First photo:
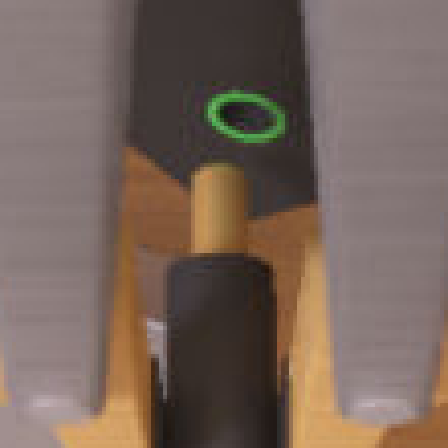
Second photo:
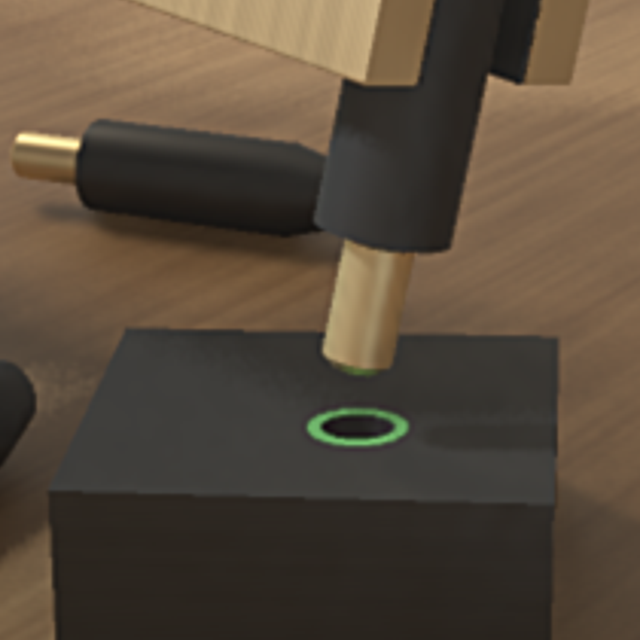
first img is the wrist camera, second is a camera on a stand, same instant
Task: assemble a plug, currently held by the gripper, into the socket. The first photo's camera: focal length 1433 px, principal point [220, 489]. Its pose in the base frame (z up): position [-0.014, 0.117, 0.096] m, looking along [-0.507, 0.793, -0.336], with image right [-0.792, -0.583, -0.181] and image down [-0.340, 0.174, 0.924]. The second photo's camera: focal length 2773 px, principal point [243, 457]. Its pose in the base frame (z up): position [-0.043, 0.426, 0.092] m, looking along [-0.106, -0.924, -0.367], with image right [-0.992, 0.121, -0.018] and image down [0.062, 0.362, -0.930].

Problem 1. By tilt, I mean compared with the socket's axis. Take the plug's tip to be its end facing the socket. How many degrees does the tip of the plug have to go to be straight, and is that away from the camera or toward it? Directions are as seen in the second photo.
3°, away from the camera
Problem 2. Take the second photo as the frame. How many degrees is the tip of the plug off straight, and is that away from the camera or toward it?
3°, toward the camera
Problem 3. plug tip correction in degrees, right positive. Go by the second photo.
11
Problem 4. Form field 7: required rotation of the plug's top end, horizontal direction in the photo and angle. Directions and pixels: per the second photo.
Left, 11°
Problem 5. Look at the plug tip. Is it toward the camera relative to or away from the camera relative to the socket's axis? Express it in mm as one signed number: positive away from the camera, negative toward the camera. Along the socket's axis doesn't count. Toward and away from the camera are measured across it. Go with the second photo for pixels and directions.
-2.0
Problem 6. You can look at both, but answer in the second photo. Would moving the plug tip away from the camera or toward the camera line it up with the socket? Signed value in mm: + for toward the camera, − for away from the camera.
-2.0
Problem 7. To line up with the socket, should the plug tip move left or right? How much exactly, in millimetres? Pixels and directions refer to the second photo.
Right, 0.2 mm
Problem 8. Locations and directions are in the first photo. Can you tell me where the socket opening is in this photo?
[246, 117]
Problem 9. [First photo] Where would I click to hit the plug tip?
[220, 170]
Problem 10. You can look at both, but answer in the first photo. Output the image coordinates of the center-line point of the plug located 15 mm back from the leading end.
[220, 312]
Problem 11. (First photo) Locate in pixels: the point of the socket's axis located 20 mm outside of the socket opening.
[209, 292]
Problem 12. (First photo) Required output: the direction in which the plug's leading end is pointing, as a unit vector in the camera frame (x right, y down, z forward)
[0.00, -0.97, 0.25]
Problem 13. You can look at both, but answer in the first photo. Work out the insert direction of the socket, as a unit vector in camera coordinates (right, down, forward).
[0.18, -0.92, 0.34]
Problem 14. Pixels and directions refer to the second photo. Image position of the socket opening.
[357, 427]
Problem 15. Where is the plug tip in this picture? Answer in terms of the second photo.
[355, 367]
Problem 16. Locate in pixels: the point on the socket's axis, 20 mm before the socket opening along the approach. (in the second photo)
[356, 184]
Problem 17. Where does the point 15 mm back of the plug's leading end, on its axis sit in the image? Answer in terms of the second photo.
[393, 182]
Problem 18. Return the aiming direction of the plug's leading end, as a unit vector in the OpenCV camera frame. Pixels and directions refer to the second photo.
[-0.18, 0.93, 0.31]
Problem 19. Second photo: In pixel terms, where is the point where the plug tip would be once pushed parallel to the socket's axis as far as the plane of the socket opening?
[355, 436]
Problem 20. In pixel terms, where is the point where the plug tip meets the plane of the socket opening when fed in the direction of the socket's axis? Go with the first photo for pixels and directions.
[230, 122]
